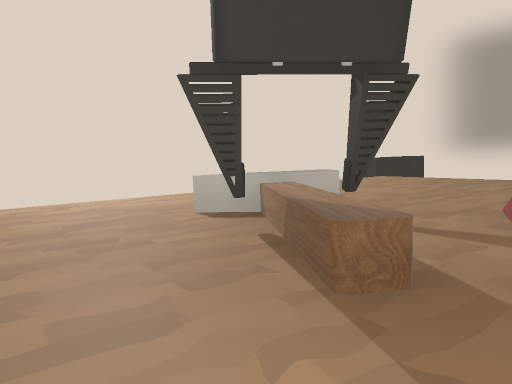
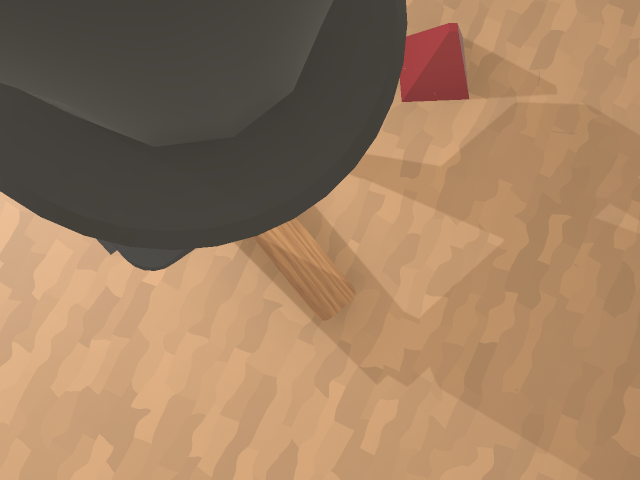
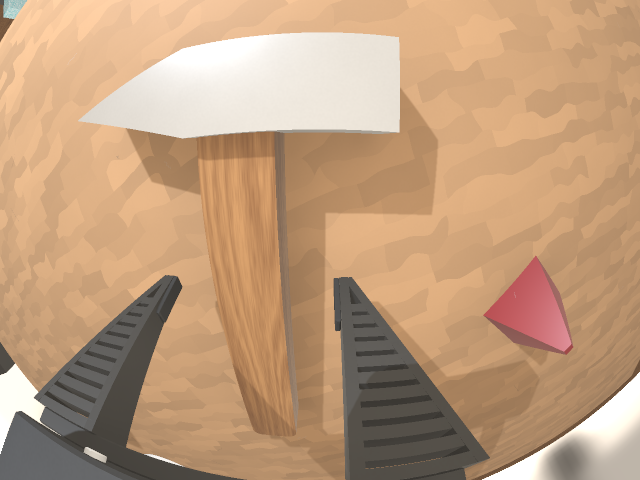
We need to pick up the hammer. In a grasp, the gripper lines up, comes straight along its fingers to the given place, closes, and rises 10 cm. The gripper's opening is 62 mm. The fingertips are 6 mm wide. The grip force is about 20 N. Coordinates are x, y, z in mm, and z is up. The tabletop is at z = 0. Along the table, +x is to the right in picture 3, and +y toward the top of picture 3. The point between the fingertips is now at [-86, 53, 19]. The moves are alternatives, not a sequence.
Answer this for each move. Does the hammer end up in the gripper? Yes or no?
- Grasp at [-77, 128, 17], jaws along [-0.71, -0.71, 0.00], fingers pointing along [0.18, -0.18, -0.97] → No
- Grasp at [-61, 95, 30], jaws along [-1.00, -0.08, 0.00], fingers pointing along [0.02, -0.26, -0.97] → No
